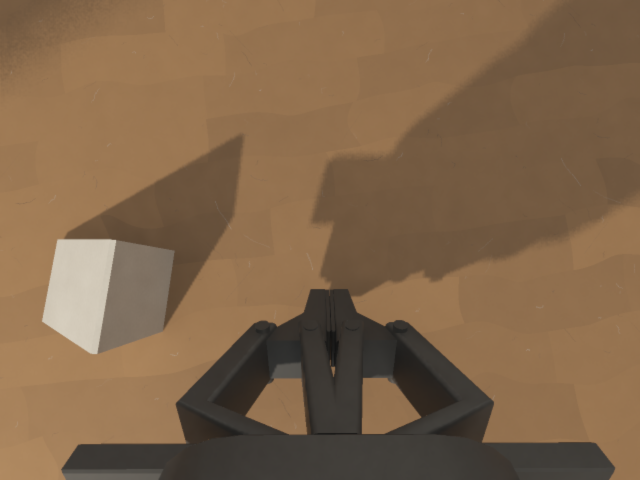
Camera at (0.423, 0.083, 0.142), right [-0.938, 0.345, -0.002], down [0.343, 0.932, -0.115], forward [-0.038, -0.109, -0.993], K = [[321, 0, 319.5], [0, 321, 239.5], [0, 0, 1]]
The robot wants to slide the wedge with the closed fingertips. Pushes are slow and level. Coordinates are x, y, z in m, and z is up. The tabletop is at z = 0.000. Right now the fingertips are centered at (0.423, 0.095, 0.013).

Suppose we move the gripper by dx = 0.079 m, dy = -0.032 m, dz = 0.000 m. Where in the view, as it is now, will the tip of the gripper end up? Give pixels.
(114, 299)

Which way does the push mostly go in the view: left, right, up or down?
left

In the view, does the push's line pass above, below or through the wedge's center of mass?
Below it

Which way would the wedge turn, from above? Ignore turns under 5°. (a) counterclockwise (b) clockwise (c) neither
b

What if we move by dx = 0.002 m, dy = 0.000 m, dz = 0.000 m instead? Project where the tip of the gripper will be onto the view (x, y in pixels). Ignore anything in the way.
(324, 307)

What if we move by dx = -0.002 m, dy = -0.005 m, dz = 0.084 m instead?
(343, 319)

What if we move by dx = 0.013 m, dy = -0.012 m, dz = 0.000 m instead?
(288, 288)

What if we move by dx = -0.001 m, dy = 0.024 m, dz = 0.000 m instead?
(354, 364)
